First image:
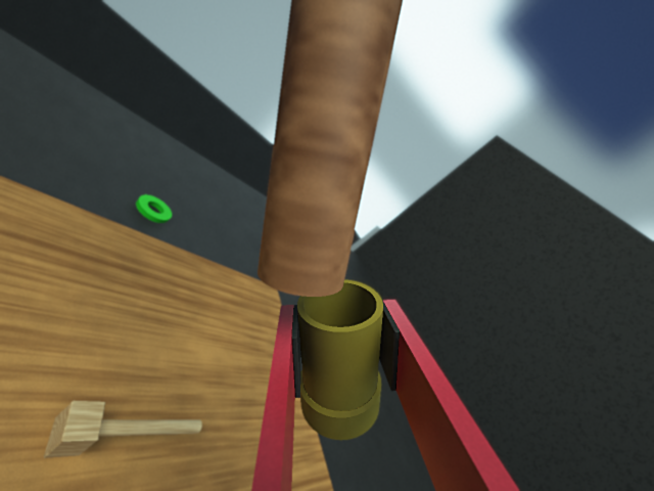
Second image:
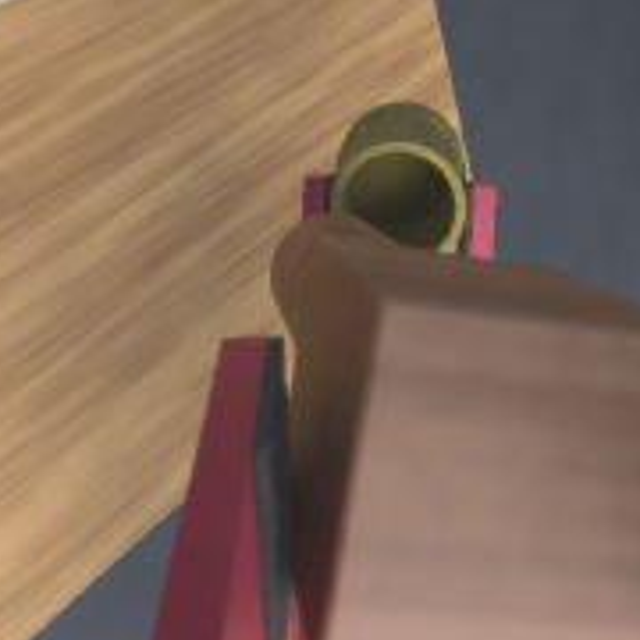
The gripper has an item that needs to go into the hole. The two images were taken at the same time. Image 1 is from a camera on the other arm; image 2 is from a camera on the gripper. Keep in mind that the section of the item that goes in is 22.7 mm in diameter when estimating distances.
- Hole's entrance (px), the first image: [339, 302]
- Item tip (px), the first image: [301, 276]
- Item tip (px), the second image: [331, 274]
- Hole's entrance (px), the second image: [398, 208]
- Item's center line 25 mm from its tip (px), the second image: [353, 299]
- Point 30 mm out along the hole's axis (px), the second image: [394, 251]
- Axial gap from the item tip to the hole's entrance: 16 mm
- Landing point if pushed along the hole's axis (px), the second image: [338, 249]
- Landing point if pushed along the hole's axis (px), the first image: [304, 323]
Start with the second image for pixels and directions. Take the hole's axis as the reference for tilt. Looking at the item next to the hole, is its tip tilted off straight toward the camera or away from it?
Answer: Its tip is tilted off away from the camera.
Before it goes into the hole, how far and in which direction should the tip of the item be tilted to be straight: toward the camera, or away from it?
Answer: 10° toward the camera
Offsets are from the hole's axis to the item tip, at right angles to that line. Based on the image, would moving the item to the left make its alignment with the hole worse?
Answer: Yes
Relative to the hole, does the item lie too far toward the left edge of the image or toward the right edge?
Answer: It lies too far toward the left edge.
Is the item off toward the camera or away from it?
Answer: away
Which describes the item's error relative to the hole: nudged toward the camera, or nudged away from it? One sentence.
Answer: It's nudged away from the camera.
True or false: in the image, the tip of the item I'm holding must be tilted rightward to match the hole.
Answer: True
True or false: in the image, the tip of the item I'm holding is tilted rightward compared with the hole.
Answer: False
